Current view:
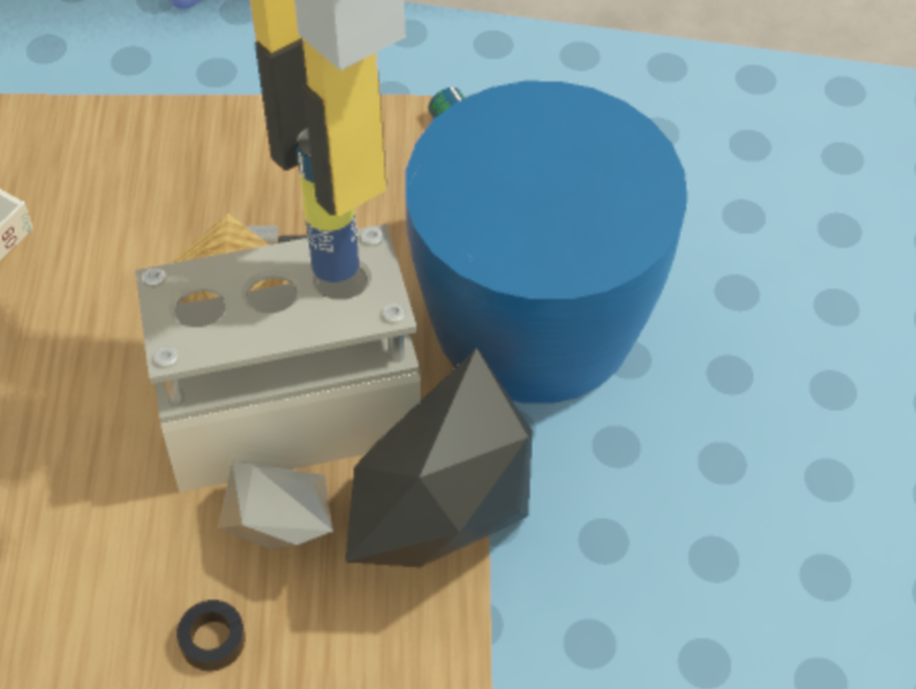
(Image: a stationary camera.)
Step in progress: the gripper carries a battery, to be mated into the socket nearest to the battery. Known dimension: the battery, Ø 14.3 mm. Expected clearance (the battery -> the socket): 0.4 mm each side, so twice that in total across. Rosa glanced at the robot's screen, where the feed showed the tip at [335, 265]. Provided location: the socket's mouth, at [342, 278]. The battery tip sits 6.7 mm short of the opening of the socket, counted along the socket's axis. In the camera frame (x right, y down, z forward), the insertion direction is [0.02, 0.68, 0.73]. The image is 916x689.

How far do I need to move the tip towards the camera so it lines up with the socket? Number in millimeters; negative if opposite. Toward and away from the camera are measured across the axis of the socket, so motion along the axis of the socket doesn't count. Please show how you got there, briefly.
Tip at [335, 265], socket at [342, 278]
Gap along the axis ≈ 6.7 mm
Pushed straight in, it lands at [337, 280]
Its miss has a component of 2.0 px nearer to the camera
Scale that way ≈ 2.46 px/mm
Offset = 2.0 / 2.46 = 0.8 mm
So: -0.8
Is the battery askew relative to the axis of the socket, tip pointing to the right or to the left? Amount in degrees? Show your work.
Tip at [335, 265]
10 mm back along its center line: [333, 242]
If it were straight, that would be at [333, 242]
The difference has a component of 0.0 px to the left
At about 3.43 px/mm, that's 0.0 / 3.43 = 0.0 mm
Its tail end leans asin(0.0 / 10) = 0° that way
So: 0°
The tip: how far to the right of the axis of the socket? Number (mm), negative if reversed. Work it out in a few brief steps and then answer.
Tip at [335, 265], socket at [342, 278]
Gap along the axis ≈ 6.7 mm
Pushed straight in, it lands at [337, 280]
Its miss has a component of 5.0 px to the left
Scale that way ≈ 3.34 px/mm
Offset = 5.0 / 3.34 = 1.5 mm
So: -1.5
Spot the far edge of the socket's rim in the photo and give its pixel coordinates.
[340, 259]
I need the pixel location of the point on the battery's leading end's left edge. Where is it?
[311, 268]
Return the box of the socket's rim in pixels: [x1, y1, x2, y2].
[316, 259, 367, 296]
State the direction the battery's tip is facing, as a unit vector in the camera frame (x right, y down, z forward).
[0.02, 0.68, 0.73]
